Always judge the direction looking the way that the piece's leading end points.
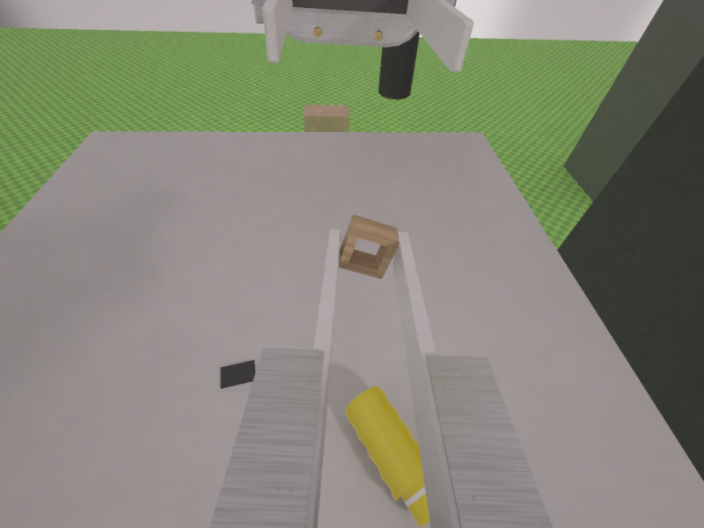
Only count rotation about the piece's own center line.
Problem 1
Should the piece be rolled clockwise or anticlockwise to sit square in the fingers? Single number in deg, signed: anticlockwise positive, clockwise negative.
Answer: +16
